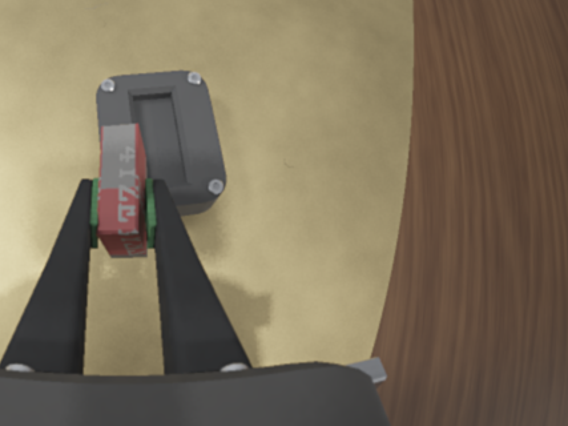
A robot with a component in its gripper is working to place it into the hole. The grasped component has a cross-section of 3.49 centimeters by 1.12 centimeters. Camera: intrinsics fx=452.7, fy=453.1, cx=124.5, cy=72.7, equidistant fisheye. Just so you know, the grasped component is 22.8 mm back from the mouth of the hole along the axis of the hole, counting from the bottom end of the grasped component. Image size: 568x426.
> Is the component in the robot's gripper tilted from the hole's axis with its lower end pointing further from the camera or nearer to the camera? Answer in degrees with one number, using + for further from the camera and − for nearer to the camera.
-7

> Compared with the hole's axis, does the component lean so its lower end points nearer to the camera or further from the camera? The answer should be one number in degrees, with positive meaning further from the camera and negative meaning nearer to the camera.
-7

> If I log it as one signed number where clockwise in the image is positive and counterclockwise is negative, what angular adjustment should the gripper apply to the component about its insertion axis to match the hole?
-6°

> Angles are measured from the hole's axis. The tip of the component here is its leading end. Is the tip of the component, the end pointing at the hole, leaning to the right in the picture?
Yes

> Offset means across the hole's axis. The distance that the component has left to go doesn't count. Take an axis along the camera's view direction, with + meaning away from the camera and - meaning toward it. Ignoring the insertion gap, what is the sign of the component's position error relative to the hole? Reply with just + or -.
-

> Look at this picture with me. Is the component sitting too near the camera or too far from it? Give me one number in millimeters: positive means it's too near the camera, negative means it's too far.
+37.6 mm

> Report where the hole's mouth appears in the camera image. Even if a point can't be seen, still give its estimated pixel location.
[159, 135]

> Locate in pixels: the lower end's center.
[130, 207]

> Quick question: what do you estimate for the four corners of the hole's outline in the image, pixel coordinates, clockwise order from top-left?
[132, 93], [172, 89], [188, 180], [144, 185]

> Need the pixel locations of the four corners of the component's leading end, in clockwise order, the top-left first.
[116, 164], [144, 162], [145, 255], [114, 256]

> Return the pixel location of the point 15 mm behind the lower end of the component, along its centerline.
[122, 187]

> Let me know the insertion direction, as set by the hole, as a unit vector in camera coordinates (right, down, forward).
[-0.02, 0.52, 0.85]

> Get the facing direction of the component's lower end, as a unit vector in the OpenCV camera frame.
[0.15, 0.64, 0.75]

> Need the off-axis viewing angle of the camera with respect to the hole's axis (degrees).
24

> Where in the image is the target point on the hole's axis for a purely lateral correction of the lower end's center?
[164, 109]

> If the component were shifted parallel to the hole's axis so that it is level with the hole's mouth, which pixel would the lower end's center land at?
[128, 223]

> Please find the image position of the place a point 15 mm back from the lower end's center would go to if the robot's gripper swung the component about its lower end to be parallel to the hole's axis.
[131, 195]
